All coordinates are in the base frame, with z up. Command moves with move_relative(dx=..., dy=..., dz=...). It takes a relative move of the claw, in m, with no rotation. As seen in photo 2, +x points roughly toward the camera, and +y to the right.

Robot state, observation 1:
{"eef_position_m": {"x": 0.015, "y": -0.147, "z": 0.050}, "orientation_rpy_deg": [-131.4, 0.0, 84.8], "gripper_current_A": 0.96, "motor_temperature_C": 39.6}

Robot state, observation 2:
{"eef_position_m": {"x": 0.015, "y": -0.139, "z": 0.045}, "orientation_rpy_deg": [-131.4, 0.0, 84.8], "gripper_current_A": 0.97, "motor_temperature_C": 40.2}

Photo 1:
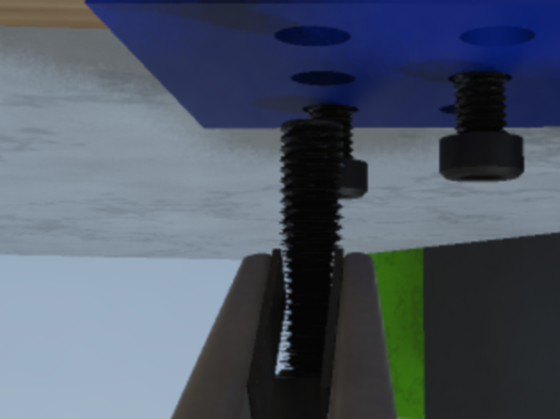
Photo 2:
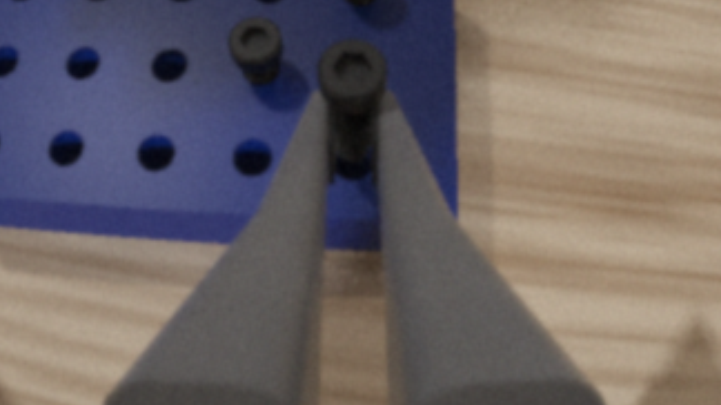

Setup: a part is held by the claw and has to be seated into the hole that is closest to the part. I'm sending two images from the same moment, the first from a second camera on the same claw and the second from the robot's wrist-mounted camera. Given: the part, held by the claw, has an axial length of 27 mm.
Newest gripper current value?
0.97 A

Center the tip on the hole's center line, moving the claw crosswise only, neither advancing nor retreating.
move_relative(dx=0.000, dy=0.000, dz=0.000)
